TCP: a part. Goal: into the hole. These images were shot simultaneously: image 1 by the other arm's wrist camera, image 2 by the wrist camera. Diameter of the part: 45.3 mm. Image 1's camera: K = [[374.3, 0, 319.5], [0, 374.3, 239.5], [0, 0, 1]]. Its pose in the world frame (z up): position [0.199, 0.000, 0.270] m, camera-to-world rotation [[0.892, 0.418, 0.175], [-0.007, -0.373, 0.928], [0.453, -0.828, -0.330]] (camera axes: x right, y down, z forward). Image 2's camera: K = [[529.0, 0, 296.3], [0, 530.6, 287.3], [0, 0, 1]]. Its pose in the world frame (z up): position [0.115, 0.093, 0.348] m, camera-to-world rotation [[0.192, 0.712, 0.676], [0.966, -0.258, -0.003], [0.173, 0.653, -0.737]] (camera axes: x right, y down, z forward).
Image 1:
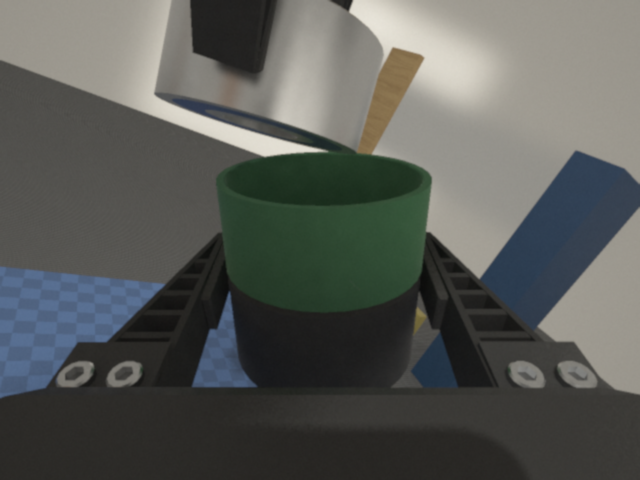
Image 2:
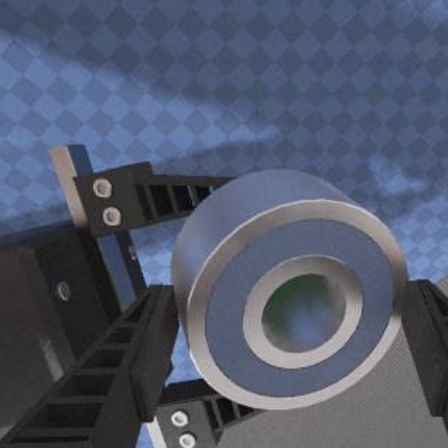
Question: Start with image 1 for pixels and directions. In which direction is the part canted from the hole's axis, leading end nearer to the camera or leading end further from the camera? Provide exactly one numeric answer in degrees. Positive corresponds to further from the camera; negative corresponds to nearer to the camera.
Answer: -14

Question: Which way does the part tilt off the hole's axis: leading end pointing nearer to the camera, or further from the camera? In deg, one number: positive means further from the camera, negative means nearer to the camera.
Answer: -14

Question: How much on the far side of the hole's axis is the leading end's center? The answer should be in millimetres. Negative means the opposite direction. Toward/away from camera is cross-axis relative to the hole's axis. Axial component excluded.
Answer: 1

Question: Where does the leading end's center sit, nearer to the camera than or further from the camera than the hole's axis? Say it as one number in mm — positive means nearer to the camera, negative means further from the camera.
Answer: -1

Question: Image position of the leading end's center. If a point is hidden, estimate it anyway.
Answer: (260, 127)

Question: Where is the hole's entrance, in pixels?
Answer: (323, 173)

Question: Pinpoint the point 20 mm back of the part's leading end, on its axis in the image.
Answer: (282, 36)

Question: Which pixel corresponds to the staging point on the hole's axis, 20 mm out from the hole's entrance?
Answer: (323, 82)

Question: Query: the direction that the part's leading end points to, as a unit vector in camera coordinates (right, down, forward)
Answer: [-0.26, 0.95, 0.16]

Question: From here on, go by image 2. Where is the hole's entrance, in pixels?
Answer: (287, 313)

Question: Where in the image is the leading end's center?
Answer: (272, 269)

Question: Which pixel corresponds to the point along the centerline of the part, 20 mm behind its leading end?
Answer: (302, 311)

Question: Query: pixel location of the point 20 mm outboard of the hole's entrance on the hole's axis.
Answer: (288, 342)

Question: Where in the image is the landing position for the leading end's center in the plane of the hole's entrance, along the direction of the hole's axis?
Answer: (273, 259)

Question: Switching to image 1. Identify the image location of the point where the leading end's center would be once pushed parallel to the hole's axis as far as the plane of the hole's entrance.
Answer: (264, 173)

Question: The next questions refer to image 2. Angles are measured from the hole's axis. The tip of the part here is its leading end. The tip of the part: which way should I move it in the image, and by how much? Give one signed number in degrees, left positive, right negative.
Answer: -19°

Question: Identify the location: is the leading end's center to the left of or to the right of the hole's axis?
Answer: left

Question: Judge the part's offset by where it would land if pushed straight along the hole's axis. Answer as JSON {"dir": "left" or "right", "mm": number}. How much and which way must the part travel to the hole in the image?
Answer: {"dir": "right", "mm": 4}
